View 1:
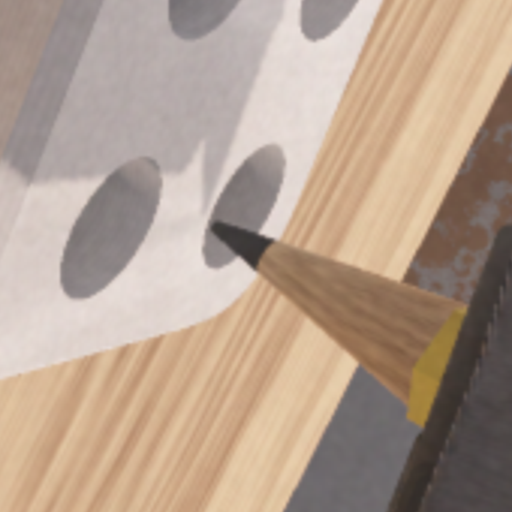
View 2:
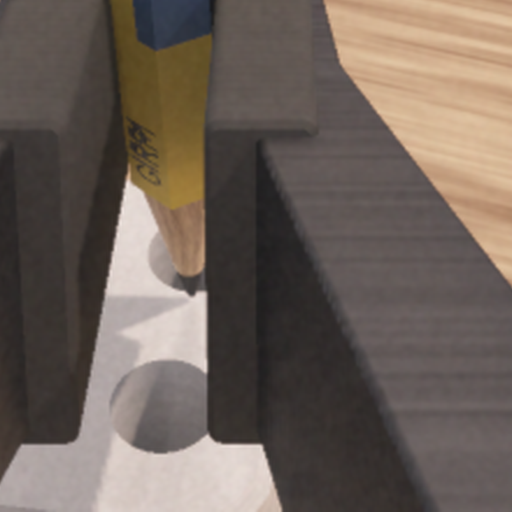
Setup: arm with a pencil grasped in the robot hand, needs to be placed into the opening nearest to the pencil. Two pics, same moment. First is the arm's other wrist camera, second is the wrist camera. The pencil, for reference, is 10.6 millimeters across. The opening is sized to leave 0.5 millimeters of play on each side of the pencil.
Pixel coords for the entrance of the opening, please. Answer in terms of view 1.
[244, 206]
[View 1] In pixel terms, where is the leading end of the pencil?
[215, 226]
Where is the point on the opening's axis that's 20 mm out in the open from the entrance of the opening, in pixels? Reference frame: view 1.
[454, 315]
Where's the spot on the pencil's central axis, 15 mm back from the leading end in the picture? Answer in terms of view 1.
[366, 314]
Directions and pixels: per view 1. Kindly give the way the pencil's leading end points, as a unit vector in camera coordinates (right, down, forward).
[-0.85, -0.44, 0.29]
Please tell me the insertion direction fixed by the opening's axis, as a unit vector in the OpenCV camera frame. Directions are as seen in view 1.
[-0.88, -0.44, 0.17]
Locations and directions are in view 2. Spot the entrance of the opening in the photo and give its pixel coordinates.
[197, 252]
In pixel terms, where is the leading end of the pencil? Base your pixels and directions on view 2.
[191, 293]
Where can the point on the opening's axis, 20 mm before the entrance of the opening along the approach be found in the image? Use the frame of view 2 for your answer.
[192, 126]
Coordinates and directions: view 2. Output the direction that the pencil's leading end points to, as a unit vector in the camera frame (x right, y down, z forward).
[0.01, 0.75, 0.66]
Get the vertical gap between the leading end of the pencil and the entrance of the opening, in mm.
1.2 mm
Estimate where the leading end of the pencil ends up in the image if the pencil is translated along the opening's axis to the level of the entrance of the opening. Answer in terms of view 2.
[192, 300]
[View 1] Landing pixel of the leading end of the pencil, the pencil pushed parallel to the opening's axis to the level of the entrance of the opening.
[202, 219]
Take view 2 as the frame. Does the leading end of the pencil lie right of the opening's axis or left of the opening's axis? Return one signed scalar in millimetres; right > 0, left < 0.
-0.8
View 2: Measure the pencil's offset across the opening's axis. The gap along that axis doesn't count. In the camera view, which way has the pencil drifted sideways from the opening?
To the left
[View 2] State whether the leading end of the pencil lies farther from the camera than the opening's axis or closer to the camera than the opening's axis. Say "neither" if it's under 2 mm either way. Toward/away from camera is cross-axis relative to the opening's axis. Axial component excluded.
closer
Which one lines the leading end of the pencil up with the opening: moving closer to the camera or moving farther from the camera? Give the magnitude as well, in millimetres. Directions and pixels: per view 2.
farther, 6.8 mm
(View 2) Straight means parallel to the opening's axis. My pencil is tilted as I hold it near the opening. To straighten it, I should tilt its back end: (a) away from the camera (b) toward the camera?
a
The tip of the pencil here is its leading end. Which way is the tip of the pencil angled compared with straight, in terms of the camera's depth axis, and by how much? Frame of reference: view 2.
Away from the camera, 7°
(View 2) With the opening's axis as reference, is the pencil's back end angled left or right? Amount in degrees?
left, 1 deg
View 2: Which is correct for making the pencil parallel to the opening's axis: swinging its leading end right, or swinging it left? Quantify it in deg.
left, 1 deg
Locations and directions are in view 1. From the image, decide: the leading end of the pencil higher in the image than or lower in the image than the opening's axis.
lower
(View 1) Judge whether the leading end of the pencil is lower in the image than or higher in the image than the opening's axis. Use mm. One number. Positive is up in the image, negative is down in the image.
-2.5
